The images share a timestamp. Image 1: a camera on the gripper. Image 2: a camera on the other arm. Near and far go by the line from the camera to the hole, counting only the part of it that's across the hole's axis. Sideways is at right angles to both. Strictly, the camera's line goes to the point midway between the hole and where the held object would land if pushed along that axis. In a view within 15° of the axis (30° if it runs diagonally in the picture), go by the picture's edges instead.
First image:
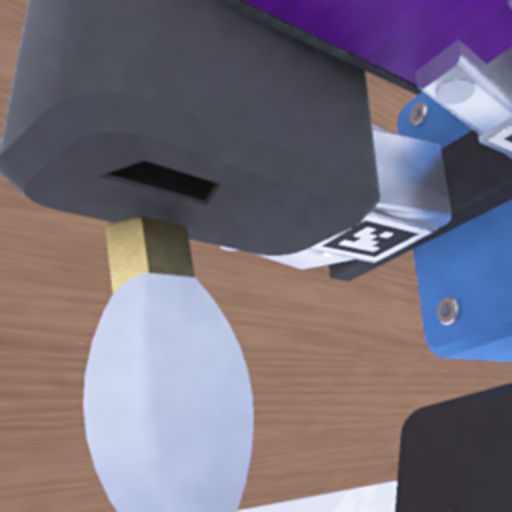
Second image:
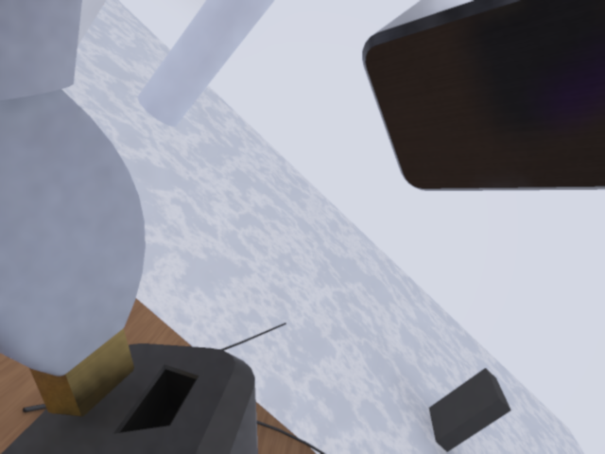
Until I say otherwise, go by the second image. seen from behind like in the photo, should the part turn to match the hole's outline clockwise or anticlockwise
anticlockwise

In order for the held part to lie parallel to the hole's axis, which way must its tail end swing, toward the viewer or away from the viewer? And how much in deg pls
Away, 10°

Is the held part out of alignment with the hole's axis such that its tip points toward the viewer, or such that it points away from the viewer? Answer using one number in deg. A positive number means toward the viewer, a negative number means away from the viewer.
-10
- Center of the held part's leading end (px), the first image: (151, 225)
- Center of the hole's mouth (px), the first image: (170, 182)
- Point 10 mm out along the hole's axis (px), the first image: (164, 288)
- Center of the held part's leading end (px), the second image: (99, 387)
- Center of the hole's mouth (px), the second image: (163, 396)
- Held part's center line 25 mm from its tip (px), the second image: (11, 129)
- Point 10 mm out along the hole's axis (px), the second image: (153, 305)
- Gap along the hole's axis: 1.8 mm
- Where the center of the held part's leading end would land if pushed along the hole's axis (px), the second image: (101, 402)
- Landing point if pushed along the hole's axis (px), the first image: (152, 208)

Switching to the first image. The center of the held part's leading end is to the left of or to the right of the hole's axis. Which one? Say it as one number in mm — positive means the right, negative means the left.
-1.3

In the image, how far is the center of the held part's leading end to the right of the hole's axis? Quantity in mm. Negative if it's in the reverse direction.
-1.3
